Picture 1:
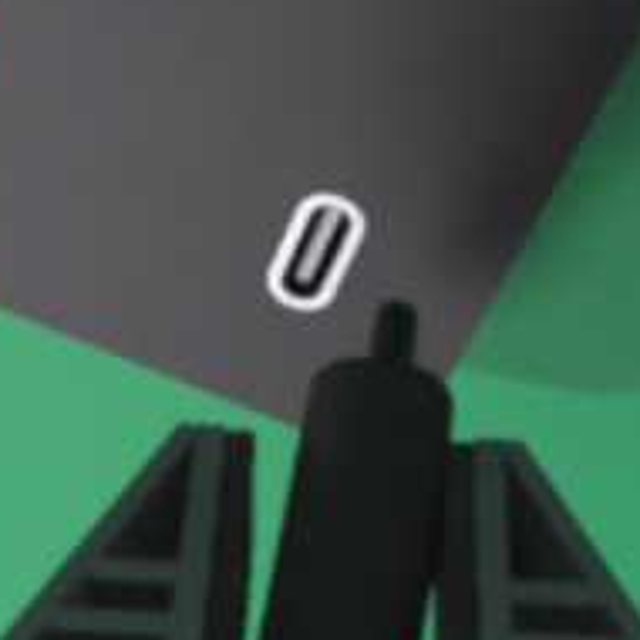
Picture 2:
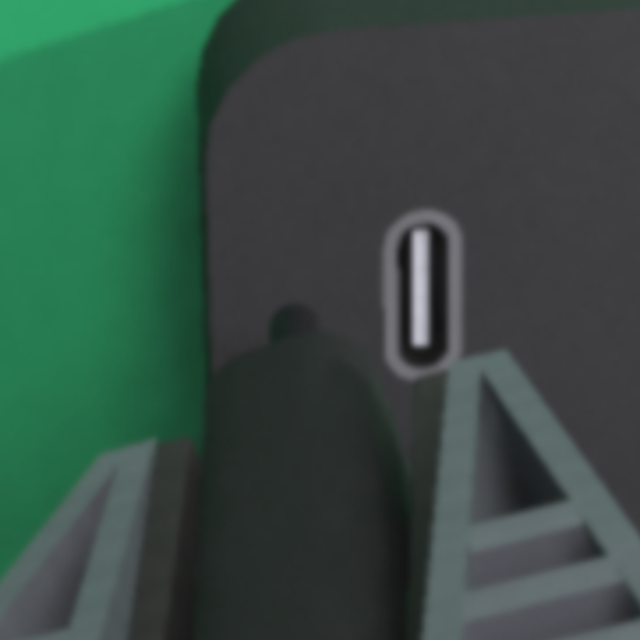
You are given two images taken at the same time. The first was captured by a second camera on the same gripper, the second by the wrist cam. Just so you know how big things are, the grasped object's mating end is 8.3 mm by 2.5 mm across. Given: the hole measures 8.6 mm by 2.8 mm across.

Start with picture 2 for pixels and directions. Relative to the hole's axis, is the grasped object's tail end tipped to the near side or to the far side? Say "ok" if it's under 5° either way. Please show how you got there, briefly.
Tip at [312, 372]
20 mm back along its center line: [319, 622]
If it were straight, that would be at [357, 618]
The difference has a component of 5.7 px to the near side
At about 19.75 px/mm, that's 5.7 / 19.75 = 0.3 mm
Its tail end leans asin(0.3 / 20) = 1° that way, so its tip points to the far side
Final answer: ok
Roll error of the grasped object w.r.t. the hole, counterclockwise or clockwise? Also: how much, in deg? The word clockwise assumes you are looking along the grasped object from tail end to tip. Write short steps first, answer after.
Across its tip, its midline runs from [288, 380] to [336, 364]
Matched to the hole, that would run from [287, 373] to [337, 371]
So it's rolled about 17° counterclockwise
Final answer: 17° counterclockwise
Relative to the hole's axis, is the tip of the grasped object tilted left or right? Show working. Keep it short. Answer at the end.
Tip at [312, 372]
20 mm back along its center line: [319, 622]
If it were straight, that would be at [357, 618]
The difference has a component of 37.7 px left
At about 23.55 px/mm, that's 37.7 / 23.55 = 1.6 mm
Its tail end leans asin(1.6 / 20) = 5° that way, so its tip points right
Final answer: Right
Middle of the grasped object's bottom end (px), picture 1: [395, 346]
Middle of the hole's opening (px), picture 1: [315, 252]
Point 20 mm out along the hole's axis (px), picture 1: [235, 487]
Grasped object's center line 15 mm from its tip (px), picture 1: [361, 536]
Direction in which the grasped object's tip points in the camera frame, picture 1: [0.19, -0.74, 0.65]
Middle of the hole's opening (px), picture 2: [423, 295]
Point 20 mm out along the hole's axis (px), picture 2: [482, 518]
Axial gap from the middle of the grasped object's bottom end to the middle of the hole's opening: 5.5 mm
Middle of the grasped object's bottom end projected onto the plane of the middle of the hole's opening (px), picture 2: [302, 316]
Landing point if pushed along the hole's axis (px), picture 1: [414, 285]
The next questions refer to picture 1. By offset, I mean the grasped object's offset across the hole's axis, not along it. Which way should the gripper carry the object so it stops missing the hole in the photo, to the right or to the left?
It should carry it to the left.
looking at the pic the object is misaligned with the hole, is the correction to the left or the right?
to the left
